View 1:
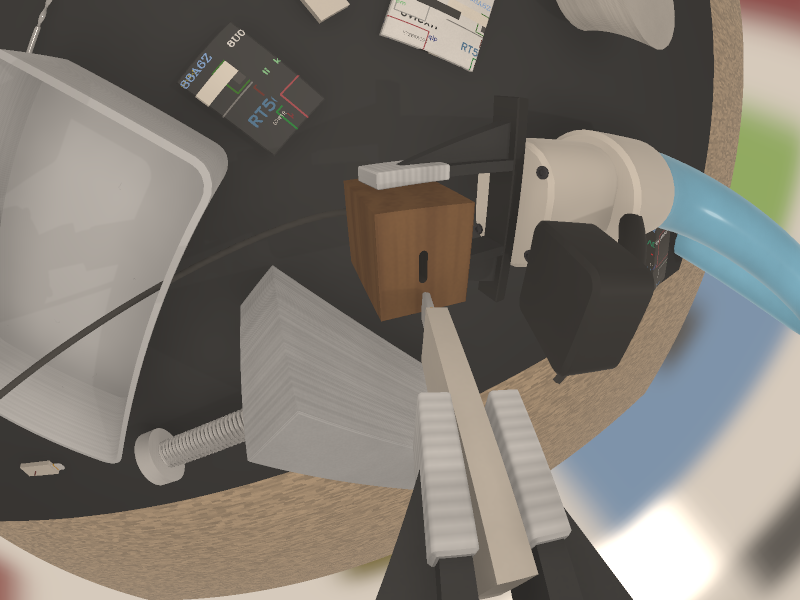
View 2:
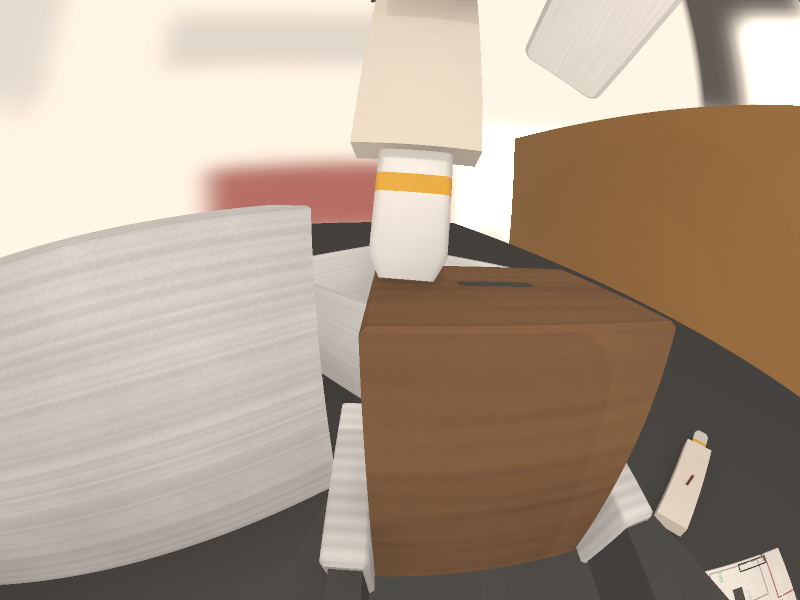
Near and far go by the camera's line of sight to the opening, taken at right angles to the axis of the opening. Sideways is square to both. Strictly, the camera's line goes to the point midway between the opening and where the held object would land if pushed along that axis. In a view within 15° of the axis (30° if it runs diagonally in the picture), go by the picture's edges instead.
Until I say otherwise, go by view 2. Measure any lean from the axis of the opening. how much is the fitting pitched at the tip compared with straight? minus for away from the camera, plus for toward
+16°

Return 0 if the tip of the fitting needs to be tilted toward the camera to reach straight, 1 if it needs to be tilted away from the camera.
1

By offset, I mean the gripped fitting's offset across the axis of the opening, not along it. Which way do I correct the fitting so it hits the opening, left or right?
right

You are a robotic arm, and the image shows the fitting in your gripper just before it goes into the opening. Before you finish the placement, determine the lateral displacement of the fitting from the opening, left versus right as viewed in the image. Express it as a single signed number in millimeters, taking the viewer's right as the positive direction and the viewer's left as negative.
-10.1 mm

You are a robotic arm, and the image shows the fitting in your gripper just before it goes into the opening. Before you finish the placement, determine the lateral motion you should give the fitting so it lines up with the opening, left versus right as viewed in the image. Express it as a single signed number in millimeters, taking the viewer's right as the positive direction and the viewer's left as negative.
+10.1 mm

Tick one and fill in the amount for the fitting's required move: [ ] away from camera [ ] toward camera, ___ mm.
Away from camera, 2.3 mm

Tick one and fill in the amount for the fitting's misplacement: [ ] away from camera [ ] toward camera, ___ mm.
Toward camera, 2.3 mm
